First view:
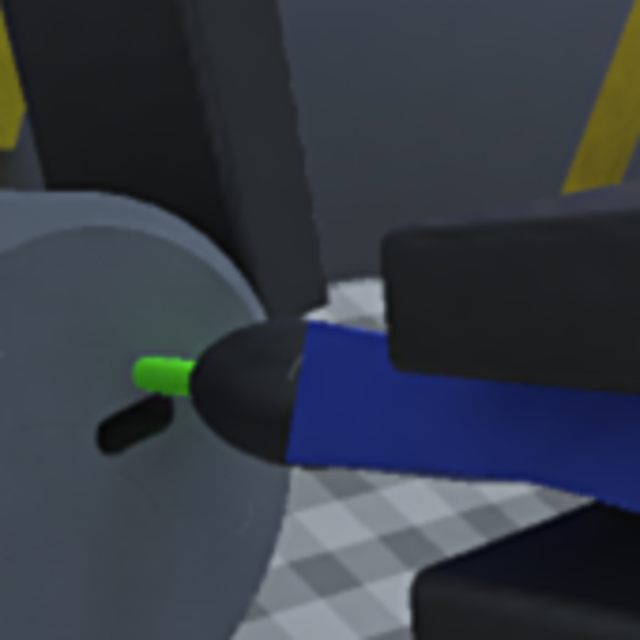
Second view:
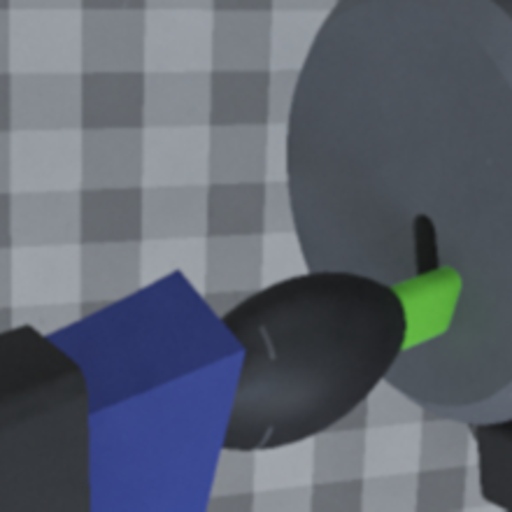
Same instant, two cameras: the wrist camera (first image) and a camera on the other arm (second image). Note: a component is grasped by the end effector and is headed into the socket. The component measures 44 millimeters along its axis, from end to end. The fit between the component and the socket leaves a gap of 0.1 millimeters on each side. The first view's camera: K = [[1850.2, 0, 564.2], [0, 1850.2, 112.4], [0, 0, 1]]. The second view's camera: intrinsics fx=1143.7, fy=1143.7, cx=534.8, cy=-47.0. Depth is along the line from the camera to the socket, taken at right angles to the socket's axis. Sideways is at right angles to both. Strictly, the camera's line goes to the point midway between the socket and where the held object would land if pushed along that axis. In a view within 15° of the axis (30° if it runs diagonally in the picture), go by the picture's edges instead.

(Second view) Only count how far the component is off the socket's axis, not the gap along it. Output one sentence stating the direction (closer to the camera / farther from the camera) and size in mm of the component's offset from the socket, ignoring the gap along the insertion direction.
The component is 0.7 mm closer to the camera.

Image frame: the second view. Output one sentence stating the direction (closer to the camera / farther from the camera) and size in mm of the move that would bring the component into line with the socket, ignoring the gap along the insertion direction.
Move it 0.7 mm farther from the camera.

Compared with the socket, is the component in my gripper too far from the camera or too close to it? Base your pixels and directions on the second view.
It's too close to the camera.

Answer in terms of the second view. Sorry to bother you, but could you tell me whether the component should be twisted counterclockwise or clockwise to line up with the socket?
Counterclockwise

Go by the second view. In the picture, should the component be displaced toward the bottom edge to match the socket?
No

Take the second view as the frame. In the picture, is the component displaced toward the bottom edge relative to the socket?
Yes
